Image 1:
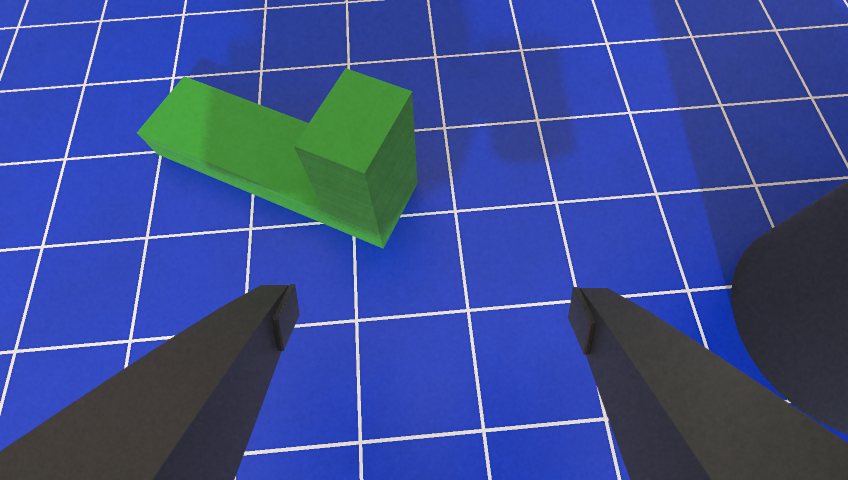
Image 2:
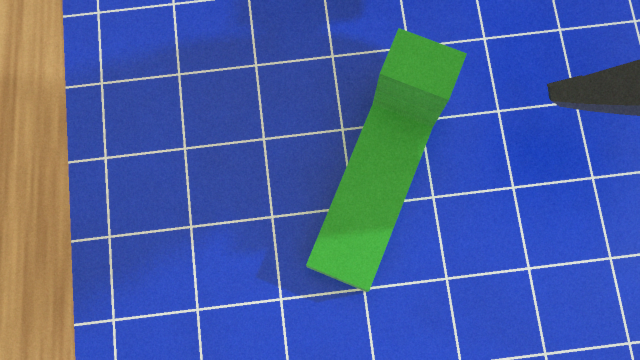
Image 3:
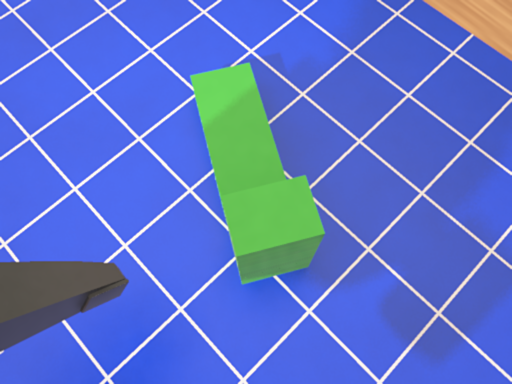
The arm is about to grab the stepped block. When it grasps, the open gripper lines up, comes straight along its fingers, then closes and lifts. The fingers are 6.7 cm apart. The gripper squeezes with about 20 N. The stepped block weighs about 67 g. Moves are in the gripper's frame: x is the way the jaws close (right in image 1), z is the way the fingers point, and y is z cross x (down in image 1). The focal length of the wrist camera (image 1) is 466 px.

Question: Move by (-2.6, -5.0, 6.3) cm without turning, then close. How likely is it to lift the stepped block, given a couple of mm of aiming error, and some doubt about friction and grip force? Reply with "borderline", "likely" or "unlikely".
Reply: borderline

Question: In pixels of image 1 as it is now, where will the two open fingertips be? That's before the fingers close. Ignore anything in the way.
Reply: (249, 58) and (458, 58)

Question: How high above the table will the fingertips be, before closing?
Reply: 4.9 cm
